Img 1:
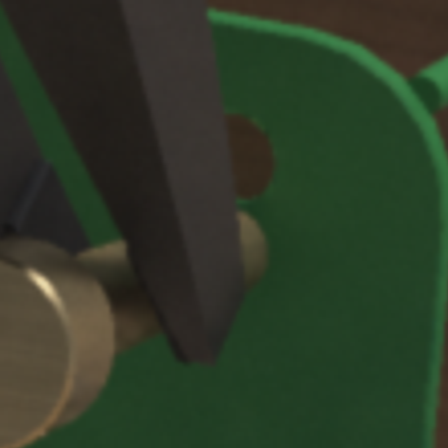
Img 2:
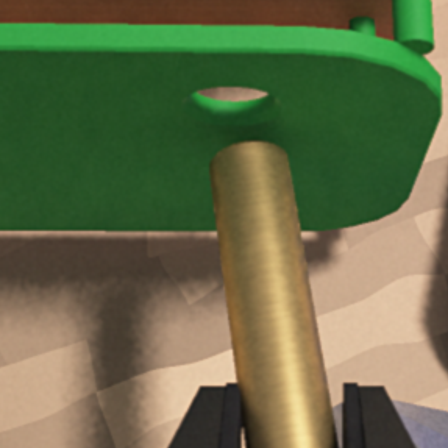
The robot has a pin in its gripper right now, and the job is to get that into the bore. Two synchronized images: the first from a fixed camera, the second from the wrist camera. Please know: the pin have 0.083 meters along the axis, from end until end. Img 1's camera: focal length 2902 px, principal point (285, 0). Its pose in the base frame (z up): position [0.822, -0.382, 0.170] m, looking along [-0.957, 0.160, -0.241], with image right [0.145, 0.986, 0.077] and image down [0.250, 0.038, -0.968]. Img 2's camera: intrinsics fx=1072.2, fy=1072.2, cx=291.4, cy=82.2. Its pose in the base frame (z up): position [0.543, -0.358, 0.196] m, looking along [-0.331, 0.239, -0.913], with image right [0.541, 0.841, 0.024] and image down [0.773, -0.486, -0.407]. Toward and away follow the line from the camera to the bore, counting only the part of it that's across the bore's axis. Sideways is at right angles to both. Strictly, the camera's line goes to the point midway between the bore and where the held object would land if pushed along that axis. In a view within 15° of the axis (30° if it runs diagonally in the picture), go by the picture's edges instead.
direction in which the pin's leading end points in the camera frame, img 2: [-0.15, -0.81, 0.56]
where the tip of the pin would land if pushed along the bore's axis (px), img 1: (237, 244)
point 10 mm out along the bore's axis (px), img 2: (230, 180)
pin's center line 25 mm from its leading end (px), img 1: (163, 277)
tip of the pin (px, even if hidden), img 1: (224, 252)
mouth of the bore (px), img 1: (228, 160)
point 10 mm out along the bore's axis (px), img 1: (191, 181)
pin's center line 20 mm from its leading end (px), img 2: (268, 294)
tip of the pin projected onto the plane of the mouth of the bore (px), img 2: (248, 135)
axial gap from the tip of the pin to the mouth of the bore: 3.5 mm
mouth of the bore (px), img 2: (231, 107)
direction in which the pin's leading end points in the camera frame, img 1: [0.25, -0.03, 0.97]
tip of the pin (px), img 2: (247, 159)

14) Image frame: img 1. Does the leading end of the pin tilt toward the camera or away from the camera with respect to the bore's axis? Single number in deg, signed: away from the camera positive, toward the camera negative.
14

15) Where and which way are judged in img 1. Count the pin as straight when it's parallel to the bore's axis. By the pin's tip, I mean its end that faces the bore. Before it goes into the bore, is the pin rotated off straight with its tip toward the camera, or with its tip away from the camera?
It's rotated with its tip away from the camera.

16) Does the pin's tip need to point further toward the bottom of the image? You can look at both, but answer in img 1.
No

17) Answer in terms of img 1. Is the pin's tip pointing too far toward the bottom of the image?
Yes
